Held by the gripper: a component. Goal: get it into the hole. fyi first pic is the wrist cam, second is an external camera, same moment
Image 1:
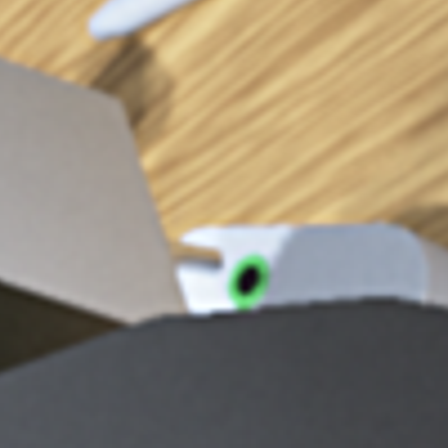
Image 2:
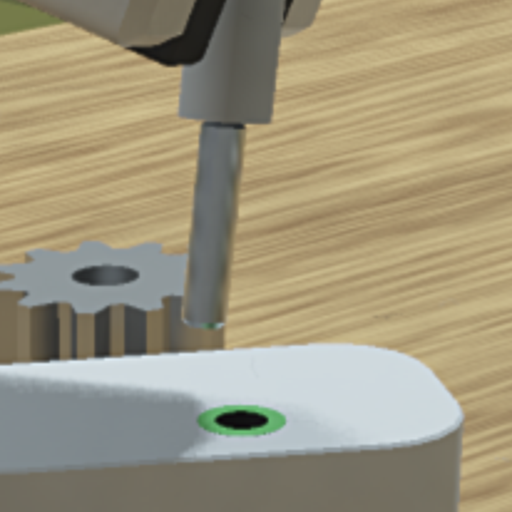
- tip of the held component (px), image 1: (218, 263)
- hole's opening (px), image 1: (248, 280)
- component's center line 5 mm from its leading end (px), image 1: (187, 257)
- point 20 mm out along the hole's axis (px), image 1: (140, 233)
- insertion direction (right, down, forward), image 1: [0.83, 0.34, 0.45]
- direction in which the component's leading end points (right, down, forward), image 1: [0.91, 0.18, 0.36]
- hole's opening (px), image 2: (241, 420)
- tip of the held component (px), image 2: (203, 326)
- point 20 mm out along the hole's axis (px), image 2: (245, 202)
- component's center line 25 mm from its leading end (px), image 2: (233, 36)
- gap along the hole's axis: 9 mm
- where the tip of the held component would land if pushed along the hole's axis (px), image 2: (202, 421)
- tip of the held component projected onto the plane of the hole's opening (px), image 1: (265, 283)

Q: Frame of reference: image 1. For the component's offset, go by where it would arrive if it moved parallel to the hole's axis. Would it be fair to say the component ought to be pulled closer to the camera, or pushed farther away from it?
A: pushed

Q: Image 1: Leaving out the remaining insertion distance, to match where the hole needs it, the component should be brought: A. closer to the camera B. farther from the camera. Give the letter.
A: B

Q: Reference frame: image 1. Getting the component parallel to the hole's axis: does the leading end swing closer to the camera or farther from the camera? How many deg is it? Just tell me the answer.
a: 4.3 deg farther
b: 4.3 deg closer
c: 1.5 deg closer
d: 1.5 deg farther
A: a

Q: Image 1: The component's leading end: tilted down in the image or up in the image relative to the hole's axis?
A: up

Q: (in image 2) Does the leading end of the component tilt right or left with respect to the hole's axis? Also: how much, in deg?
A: left, 5.1 deg

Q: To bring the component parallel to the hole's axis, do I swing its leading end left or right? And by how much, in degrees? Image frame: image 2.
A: right, 5.1 deg

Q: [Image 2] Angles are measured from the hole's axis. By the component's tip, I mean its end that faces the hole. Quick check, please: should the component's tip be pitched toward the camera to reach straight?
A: No
